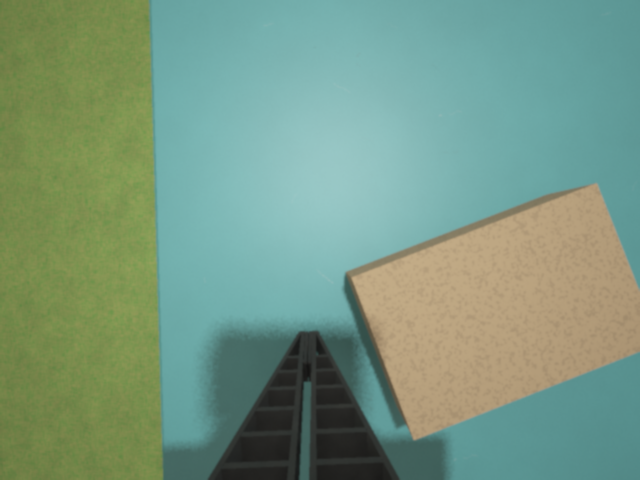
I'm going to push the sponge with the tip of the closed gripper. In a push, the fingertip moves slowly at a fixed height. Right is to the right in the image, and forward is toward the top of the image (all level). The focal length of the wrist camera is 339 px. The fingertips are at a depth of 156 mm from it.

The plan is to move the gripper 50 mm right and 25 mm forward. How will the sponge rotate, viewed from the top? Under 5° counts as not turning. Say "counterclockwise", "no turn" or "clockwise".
clockwise

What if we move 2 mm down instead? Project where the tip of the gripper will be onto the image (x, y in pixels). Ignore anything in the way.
(309, 338)
